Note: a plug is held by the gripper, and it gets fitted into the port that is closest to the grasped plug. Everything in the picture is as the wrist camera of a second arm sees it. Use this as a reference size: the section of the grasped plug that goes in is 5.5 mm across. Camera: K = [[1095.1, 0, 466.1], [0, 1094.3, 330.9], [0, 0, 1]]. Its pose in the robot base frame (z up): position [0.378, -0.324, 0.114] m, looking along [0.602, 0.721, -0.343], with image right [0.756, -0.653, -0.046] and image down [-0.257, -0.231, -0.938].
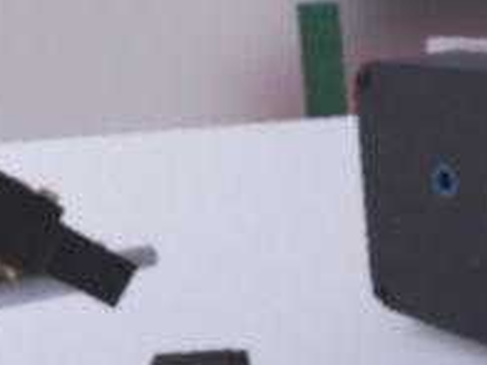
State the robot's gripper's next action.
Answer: Swing the plug's rear end 3 degrees toward the bottom of the picture and 8 degrees toward the viewer, pivoting on its leading end. Shift the plug 2 mm toward the top of the picture and 5 mm toward the viewer. Then push it straight in.

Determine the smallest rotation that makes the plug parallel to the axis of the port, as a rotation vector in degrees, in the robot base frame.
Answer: [0, 0, 9]

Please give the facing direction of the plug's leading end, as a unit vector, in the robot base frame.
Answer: [0.99, -0.15, -0.01]

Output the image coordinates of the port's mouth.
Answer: [444, 180]

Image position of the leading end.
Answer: [155, 255]

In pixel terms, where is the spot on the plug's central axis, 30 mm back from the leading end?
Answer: [17, 280]

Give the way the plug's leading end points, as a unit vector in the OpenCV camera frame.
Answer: [0.84, -0.21, 0.49]

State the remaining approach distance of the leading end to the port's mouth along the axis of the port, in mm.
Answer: 83 mm

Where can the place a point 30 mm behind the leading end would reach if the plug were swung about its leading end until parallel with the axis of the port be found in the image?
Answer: [24, 285]

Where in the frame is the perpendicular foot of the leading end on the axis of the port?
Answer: [161, 245]

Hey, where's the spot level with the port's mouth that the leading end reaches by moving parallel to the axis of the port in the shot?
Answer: [435, 190]
